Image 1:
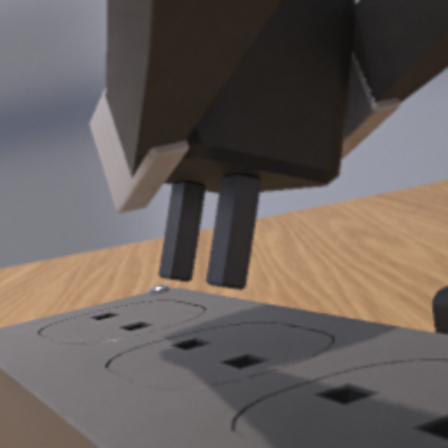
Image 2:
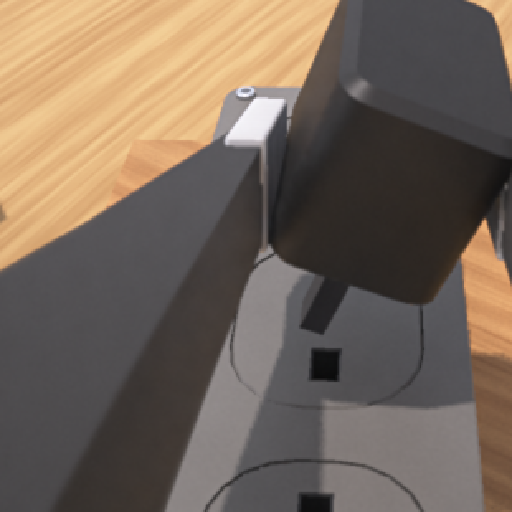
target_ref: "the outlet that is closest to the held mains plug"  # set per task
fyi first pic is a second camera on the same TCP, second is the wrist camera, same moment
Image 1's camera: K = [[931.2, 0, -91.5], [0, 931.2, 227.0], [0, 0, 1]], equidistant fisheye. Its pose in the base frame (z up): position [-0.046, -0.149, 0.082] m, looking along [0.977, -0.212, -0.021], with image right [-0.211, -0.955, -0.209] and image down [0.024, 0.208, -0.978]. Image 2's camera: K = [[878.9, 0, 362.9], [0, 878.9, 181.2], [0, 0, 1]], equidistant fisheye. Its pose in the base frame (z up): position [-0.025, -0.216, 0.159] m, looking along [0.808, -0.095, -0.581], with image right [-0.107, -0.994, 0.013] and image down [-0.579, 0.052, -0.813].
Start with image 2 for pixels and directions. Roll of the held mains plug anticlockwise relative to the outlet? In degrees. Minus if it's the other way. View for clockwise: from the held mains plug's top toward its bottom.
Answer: -1

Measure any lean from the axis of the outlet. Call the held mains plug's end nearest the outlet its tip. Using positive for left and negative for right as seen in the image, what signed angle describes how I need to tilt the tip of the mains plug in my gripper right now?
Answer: -21°

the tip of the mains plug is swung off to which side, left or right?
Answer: left

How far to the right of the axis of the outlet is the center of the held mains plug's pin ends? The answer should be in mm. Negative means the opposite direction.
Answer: -2

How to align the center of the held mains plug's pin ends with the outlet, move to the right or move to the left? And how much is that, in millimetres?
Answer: 2 mm right

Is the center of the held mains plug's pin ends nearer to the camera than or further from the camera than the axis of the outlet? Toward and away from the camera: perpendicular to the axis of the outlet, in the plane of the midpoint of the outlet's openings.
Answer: Nearer

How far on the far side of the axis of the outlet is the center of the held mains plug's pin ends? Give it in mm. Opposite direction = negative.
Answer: -1

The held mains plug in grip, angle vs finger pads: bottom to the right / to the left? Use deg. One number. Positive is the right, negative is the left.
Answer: -21

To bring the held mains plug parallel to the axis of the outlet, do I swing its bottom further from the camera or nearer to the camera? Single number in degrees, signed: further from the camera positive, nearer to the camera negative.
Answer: -1
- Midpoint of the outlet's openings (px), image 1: (216, 352)
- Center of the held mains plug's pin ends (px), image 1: (198, 283)
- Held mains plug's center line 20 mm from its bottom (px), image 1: (216, 160)
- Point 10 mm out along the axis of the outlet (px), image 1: (205, 292)
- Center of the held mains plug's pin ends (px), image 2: (317, 274)
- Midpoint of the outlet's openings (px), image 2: (328, 318)
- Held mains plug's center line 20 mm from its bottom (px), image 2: (362, 185)
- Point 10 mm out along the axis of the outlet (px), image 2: (327, 277)
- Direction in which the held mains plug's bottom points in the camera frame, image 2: [-0.38, 0.75, 0.54]
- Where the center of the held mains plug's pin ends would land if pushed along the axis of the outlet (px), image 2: (318, 324)
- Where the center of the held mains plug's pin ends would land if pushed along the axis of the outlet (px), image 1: (210, 355)

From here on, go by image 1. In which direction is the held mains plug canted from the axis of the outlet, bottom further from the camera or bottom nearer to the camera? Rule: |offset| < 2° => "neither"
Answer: Nearer

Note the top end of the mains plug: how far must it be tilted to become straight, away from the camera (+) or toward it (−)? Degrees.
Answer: -8°
